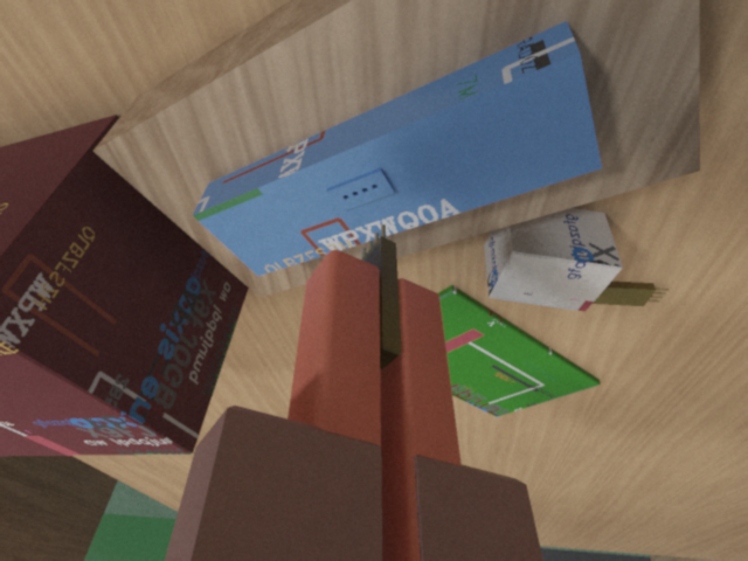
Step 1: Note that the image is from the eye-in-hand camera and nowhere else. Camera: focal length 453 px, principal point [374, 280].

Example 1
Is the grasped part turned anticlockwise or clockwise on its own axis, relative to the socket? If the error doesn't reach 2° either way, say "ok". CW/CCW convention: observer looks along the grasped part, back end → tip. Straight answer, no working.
anticlockwise
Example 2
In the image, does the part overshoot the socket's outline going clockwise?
No.
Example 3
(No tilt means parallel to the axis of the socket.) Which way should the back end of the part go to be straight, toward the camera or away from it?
Away from the camera, by 5°.
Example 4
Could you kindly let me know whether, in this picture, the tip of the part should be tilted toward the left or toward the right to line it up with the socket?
The tip should be tilted toward the right.
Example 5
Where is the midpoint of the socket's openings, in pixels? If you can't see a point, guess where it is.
[360, 192]
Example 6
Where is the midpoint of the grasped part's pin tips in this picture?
[373, 237]
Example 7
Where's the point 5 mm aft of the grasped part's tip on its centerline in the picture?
[373, 254]
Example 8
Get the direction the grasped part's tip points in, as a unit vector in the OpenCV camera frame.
[0.00, -0.73, 0.68]
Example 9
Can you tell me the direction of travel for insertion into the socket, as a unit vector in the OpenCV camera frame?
[0.09, -0.77, 0.63]
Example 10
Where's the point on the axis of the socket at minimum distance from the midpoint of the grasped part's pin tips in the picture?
[353, 235]
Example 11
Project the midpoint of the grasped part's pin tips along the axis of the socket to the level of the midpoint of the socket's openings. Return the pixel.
[379, 194]
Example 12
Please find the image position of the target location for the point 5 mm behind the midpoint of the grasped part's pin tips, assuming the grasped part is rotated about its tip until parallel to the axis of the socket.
[371, 255]
